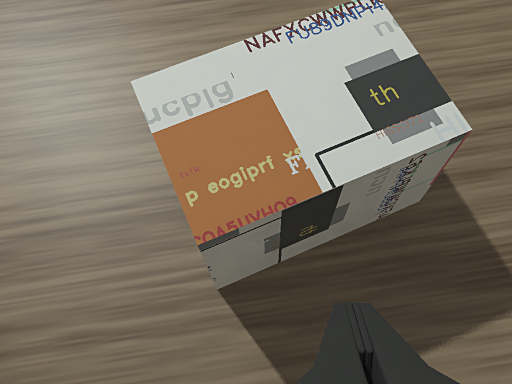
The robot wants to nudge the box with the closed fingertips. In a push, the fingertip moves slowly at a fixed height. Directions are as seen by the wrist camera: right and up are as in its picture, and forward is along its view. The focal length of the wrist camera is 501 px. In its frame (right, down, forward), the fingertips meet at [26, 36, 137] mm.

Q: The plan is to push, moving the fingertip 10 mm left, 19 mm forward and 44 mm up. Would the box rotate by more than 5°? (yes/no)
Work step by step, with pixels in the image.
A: The push goes from [350, 322] to [306, 165].
In the image, it goes mostly up.
The center of mass is at [292, 148]. Projected to the push's height, it's at [295, 117].
The push's line passes through the center of mass.
Pushing up, through the center of mass, slides it with almost no turn.
Answer: no
